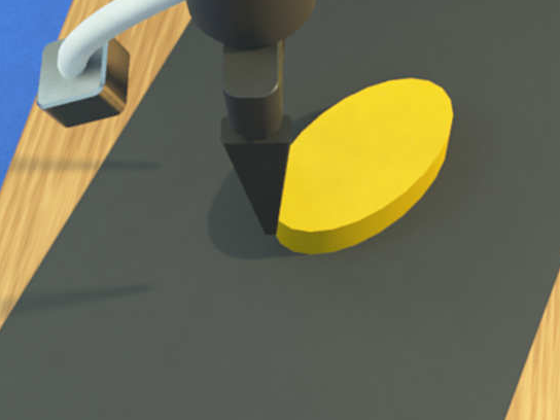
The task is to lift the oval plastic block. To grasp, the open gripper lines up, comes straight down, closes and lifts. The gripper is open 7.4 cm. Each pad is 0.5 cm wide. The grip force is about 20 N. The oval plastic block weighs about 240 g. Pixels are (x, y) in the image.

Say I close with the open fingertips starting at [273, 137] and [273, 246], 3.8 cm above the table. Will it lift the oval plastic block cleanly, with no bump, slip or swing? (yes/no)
no
